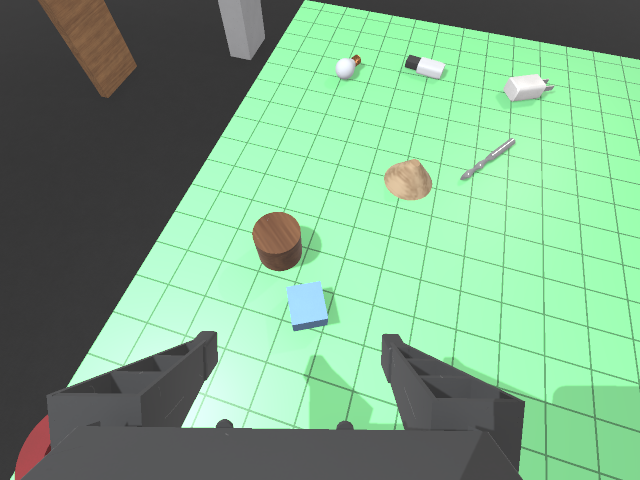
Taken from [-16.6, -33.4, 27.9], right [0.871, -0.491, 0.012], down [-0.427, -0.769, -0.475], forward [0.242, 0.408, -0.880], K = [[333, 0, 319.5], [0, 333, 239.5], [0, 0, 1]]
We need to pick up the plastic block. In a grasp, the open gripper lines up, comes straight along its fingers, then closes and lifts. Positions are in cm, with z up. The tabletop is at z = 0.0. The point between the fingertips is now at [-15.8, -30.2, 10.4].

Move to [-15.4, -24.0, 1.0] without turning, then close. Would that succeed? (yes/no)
no

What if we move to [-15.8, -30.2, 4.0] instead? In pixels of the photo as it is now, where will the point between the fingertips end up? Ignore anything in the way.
[303, 366]

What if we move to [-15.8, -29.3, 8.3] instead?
[293, 340]

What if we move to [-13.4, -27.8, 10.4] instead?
[317, 287]

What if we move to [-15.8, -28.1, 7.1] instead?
[286, 327]

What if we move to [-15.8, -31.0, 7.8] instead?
[307, 368]

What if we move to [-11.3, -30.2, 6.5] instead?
[363, 324]

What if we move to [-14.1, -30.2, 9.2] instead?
[328, 337]

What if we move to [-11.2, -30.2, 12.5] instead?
[381, 292]
